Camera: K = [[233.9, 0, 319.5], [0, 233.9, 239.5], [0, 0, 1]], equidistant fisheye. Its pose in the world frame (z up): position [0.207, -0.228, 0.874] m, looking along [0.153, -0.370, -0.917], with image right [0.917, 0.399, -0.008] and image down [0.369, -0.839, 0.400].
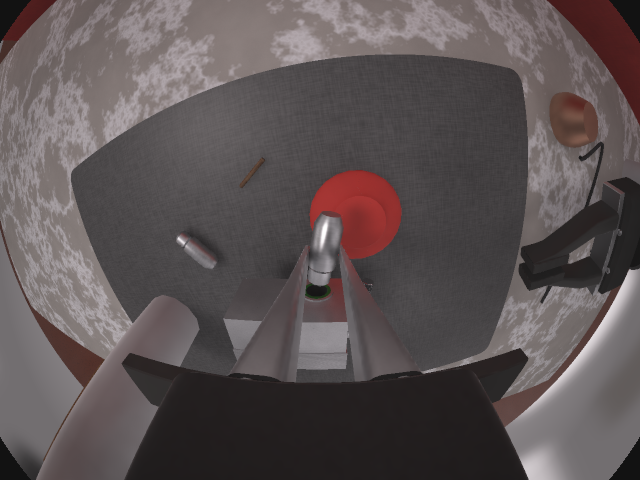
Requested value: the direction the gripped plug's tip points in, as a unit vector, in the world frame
[0.24, -0.97, 0.00]

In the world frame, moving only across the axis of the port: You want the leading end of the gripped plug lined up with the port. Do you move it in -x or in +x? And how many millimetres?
-x, 1 mm

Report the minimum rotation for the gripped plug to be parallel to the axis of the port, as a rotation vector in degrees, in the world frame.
[0, 0, 11]

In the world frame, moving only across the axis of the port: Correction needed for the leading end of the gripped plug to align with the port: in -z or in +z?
-z

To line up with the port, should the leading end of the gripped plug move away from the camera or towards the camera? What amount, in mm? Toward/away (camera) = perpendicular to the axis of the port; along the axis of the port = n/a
Away, 5 mm

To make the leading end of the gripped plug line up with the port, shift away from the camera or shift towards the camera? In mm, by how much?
Away, 5 mm

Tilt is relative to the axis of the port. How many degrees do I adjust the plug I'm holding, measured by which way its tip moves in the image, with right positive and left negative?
11°

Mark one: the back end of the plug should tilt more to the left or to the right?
left

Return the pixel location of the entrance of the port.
(316, 290)

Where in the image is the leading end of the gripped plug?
(318, 281)

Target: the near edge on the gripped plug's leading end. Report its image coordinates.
(318, 286)

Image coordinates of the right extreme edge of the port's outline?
(327, 289)

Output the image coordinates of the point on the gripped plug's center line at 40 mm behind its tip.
(328, 228)

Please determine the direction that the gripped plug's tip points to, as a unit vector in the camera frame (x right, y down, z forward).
[-0.16, 0.90, 0.40]

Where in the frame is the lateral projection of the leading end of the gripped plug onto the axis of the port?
(316, 278)

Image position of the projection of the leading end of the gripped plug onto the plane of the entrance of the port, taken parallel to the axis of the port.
(318, 294)
